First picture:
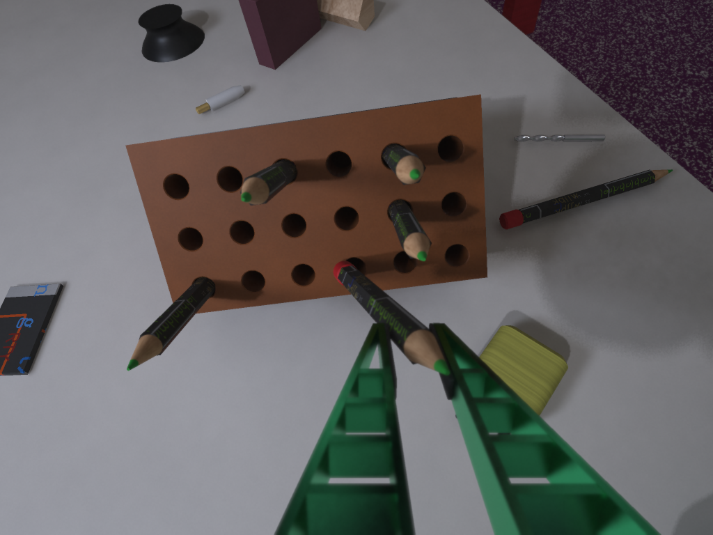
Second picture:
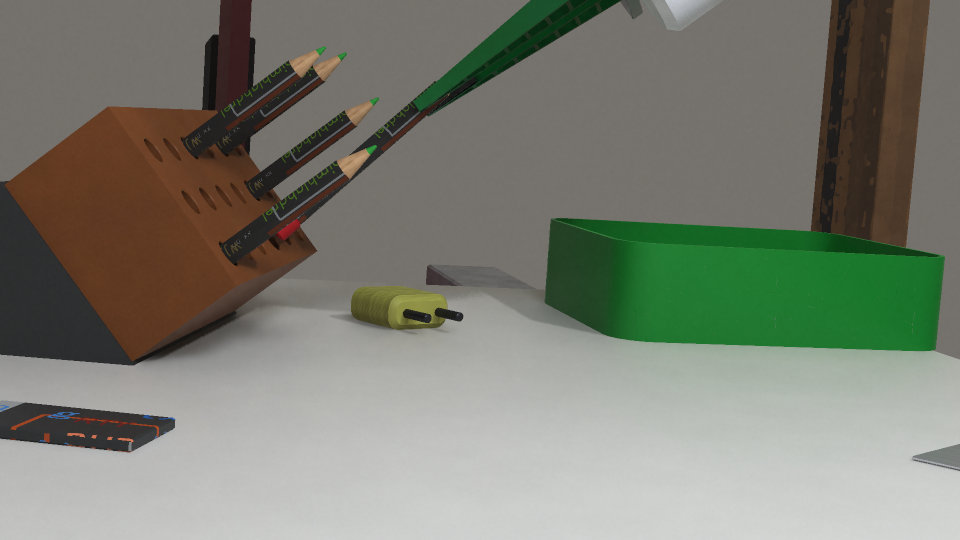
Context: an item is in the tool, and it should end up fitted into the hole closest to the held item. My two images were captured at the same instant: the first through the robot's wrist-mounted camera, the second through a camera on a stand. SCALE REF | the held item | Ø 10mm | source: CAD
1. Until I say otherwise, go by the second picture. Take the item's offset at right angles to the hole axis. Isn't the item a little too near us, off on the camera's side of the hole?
Yes

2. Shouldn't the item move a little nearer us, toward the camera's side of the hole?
No

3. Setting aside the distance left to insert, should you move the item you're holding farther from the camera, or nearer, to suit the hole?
Farther

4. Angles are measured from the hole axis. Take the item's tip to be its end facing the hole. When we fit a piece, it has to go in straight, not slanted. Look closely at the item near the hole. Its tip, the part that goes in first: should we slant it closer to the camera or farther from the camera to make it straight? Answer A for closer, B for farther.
B

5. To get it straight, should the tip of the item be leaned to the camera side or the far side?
Lean it 15° to the far side.

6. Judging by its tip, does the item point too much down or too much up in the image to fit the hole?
down

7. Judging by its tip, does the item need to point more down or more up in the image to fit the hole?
up

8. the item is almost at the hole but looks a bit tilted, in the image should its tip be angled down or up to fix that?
its tip should be angled up.

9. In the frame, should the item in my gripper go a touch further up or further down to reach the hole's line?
down

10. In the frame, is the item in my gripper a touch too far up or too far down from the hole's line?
up
